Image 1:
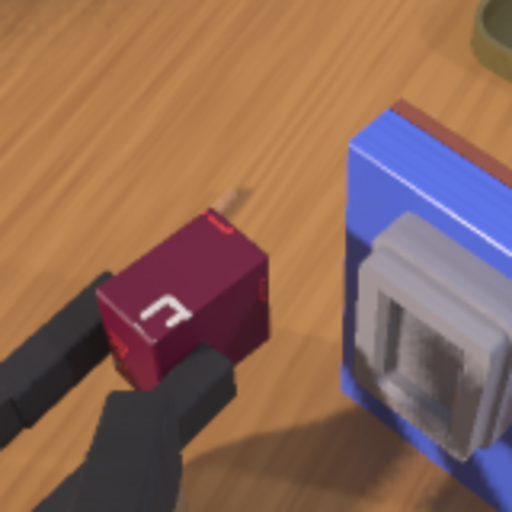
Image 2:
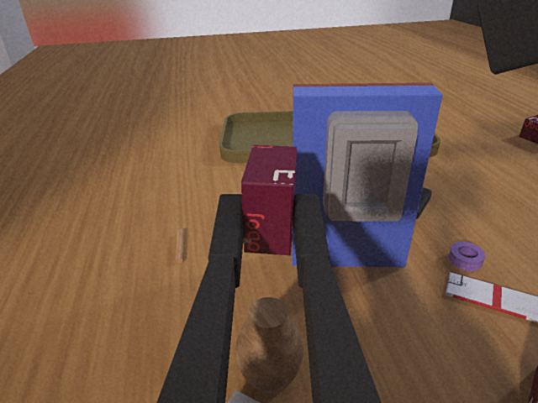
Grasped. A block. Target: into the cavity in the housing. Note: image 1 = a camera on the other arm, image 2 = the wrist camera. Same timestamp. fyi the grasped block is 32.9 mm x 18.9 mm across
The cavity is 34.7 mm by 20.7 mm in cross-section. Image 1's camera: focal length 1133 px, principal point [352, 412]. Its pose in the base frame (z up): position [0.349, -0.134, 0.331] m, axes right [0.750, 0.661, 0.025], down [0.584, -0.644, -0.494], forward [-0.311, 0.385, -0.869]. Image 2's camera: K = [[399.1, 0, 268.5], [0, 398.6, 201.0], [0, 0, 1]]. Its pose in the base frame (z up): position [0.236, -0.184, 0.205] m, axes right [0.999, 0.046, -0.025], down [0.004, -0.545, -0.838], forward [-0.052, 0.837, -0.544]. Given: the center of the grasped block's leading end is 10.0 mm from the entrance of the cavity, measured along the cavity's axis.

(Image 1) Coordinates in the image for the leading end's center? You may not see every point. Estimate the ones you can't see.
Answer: [243, 274]
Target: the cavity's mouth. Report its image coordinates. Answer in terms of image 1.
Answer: [415, 368]
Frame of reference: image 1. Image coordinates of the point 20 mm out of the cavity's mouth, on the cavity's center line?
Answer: [357, 425]
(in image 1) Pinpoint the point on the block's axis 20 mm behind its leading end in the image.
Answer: [178, 323]
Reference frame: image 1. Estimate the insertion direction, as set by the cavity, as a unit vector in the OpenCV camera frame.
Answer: [0.66, -0.64, 0.39]
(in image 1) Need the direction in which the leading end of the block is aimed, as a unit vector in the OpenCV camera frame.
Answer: [0.70, -0.60, 0.38]
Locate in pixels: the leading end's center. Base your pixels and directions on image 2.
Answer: [274, 178]
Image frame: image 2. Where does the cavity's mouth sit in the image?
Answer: [370, 178]
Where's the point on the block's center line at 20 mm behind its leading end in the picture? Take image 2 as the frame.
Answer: [270, 202]
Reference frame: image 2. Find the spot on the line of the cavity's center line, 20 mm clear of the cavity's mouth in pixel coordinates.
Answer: [377, 201]
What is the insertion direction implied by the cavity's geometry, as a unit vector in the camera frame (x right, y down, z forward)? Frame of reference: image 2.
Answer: [0.05, -0.54, 0.84]
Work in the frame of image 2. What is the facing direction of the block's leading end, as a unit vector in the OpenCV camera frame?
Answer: [0.10, -0.53, 0.84]
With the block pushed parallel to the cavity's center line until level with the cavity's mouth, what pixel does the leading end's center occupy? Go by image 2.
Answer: [275, 168]
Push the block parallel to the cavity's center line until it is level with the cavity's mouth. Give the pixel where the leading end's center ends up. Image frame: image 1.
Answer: [272, 249]
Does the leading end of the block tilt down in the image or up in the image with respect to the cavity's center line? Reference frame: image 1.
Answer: down
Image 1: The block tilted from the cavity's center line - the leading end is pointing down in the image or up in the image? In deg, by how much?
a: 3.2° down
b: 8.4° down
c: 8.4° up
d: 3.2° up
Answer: a
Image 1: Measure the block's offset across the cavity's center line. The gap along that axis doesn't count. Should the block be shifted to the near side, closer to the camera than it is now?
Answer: Yes
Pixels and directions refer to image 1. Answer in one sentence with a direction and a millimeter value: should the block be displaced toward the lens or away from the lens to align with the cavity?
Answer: It should be displaced 13 mm toward the lens.
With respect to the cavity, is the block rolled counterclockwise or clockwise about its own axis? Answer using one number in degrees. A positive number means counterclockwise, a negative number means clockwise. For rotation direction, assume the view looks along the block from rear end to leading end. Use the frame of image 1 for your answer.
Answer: -1.4
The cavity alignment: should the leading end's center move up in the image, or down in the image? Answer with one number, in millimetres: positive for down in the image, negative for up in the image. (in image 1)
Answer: 43
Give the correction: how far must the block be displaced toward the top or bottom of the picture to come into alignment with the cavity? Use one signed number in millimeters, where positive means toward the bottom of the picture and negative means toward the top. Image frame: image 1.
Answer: +43 mm
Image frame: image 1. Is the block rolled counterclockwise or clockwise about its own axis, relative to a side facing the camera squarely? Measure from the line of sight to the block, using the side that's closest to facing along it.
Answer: counterclockwise
